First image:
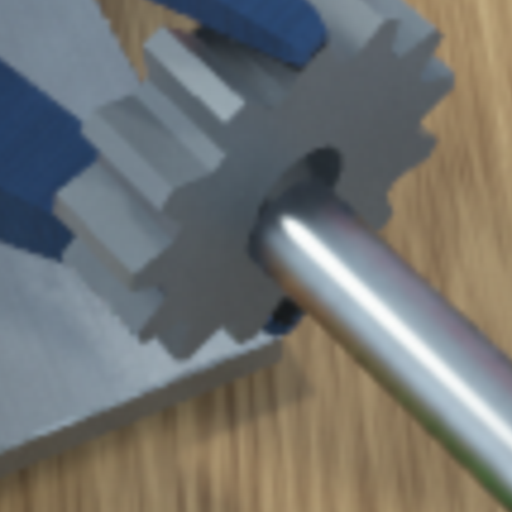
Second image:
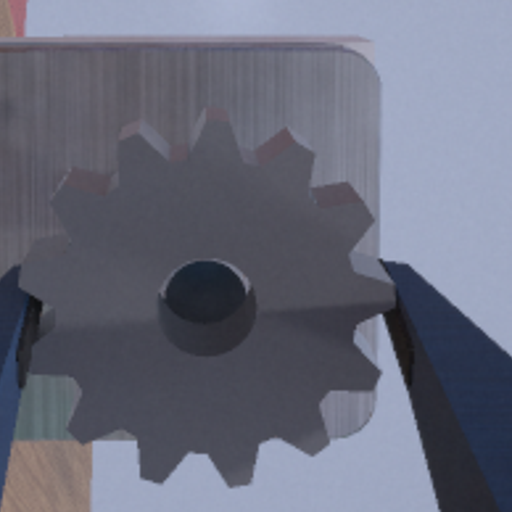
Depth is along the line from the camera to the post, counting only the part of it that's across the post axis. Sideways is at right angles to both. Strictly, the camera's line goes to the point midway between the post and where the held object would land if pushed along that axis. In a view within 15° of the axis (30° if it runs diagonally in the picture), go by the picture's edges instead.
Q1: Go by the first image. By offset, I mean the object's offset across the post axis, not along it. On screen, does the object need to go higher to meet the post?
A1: No
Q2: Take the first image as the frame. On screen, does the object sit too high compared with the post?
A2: Yes
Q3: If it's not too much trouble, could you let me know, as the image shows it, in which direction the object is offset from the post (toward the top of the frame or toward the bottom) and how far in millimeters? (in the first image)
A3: Toward the top of the frame, 3.2 mm
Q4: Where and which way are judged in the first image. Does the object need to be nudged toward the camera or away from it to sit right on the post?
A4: Toward it
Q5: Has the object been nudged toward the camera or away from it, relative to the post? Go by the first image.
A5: Away from it
